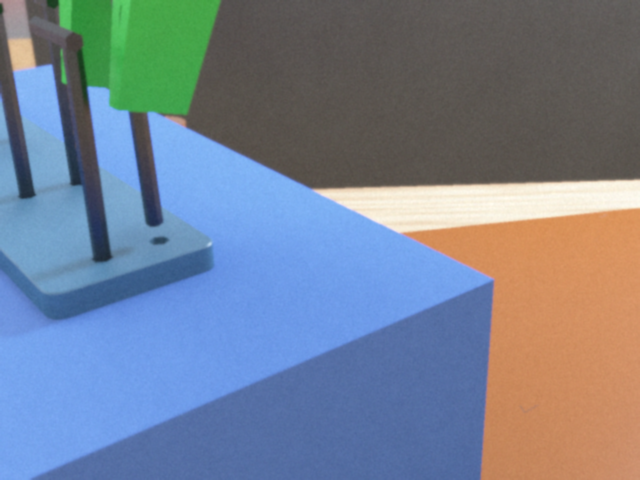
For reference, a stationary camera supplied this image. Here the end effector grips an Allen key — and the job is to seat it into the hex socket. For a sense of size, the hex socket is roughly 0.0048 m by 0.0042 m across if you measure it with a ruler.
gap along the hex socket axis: 4 mm
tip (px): [154, 224]
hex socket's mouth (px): [159, 240]
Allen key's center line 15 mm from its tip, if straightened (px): [147, 160]
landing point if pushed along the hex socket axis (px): [156, 241]
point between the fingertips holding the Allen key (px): [122, 97]
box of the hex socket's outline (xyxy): [148, 236, 169, 244]

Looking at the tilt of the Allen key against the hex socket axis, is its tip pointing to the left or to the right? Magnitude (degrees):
right, 2 degrees
